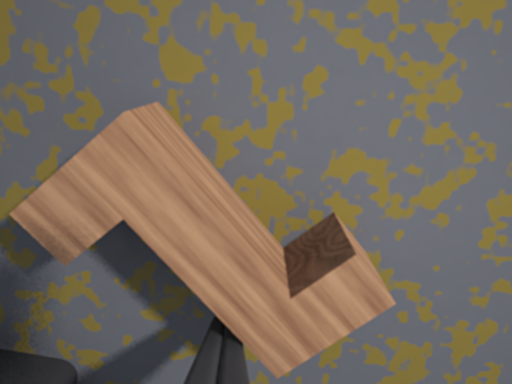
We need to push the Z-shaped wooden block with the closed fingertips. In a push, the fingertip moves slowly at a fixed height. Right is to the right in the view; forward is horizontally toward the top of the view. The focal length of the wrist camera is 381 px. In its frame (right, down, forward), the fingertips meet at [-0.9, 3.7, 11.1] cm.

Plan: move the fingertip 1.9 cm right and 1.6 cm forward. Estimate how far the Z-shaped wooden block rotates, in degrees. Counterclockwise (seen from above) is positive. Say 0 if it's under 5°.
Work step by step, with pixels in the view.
The push goes from [226, 319] to [292, 269].
In the view, it goes mostly right.
The center of mass is at [215, 235].
The push's line passes below the center of mass.
Pushing right, below the center of mass, turns it counterclockwise.
Answer: 27

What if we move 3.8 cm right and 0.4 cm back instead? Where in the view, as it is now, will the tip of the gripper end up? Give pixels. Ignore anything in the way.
[354, 332]

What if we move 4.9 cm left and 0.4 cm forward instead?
[58, 307]

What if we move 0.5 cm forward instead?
[225, 303]
